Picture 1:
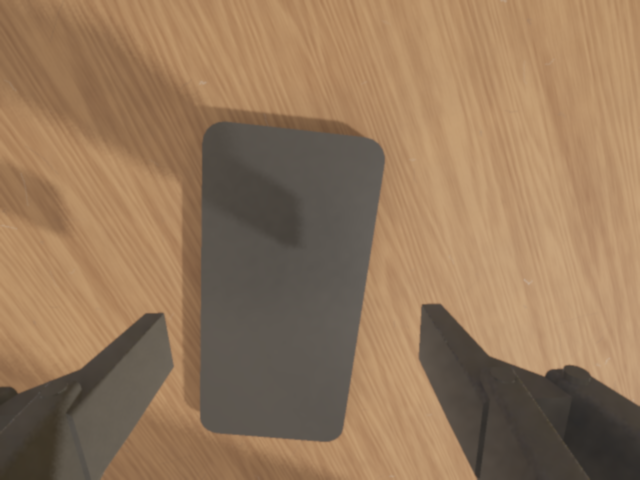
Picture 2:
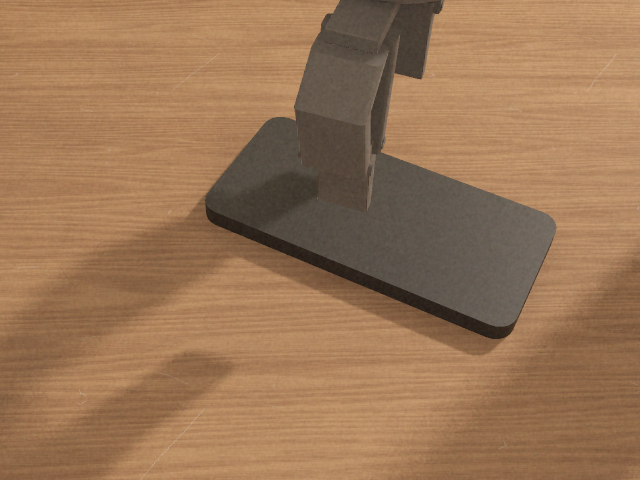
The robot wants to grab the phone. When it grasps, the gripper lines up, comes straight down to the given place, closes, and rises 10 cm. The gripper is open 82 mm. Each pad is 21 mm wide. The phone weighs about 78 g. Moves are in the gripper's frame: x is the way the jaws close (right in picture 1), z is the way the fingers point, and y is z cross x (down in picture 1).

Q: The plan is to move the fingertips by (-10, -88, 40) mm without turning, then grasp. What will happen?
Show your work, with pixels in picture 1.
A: Open fingertips: (152, 73) and (373, 65)
Their height above the table: 8 mm
Way in: clear.
Between the pads: nothing. They close 7 mm to the side of it.
Answer: The fingers miss it, and close on air.
